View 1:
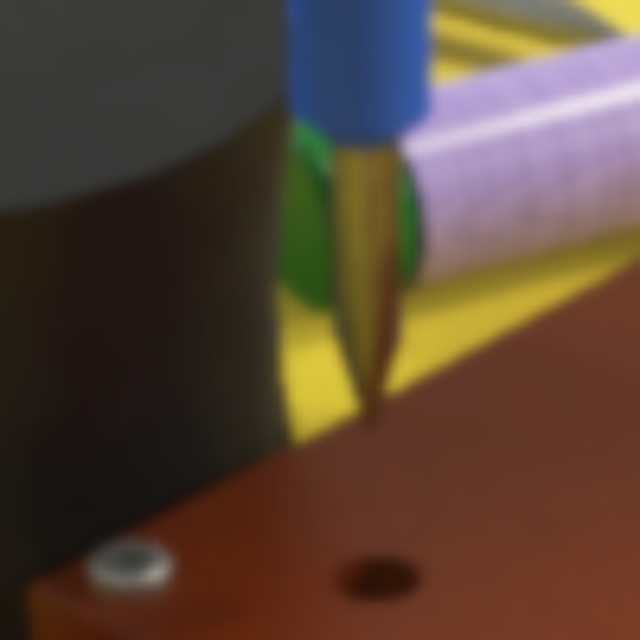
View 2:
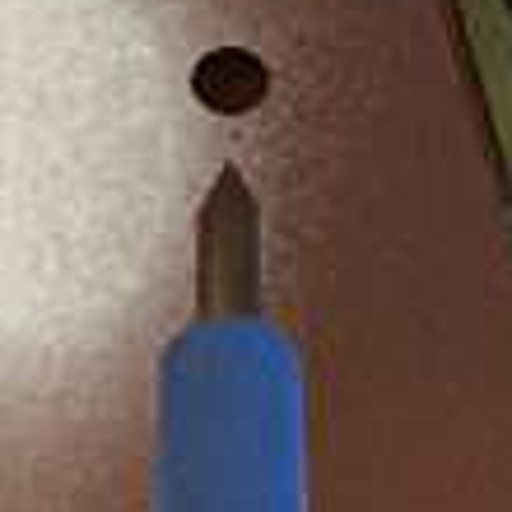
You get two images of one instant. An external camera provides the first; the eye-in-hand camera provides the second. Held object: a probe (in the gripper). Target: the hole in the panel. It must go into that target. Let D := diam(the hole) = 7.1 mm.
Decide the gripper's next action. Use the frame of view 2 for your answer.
It's lined up and straight, so push it straight in.
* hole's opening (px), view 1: (377, 579)
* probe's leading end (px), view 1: (370, 428)
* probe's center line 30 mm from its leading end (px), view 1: (362, 72)
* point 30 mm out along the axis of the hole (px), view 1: (369, 234)
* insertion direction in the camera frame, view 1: [-0.03, 0.84, 0.54]
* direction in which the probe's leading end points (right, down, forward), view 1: [-0.03, 0.84, 0.53]
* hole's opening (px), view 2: (230, 81)
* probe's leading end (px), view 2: (229, 164)
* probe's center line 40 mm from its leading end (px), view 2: (228, 492)
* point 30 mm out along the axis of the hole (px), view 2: (228, 288)
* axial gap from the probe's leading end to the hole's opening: 14 mm
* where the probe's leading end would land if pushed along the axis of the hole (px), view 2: (230, 78)
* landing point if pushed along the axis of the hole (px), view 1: (373, 580)
